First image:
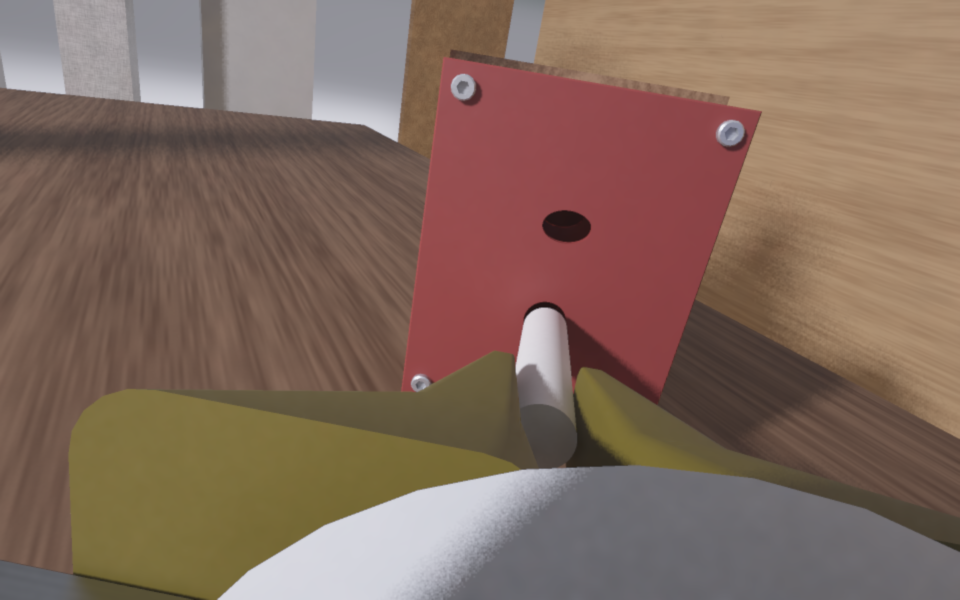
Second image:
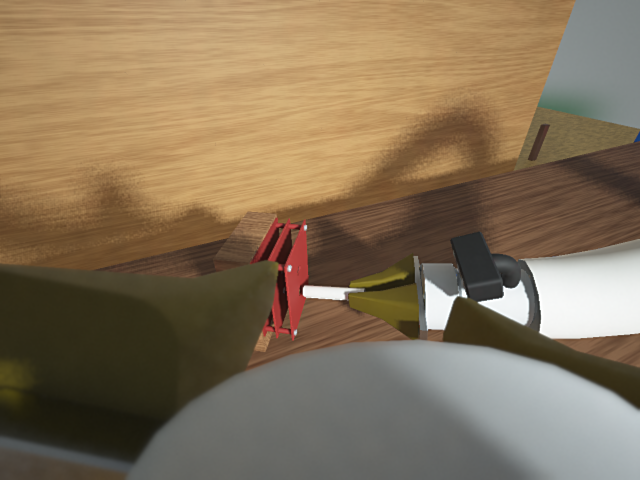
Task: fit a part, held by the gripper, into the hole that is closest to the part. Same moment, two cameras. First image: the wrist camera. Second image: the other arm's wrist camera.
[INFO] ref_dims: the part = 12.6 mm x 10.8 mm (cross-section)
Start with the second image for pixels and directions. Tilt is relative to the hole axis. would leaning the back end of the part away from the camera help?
yes

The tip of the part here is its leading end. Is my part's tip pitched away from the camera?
Yes.

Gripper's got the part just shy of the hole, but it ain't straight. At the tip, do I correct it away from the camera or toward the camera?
Toward

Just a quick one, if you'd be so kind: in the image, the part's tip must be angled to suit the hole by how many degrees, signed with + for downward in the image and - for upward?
-3°
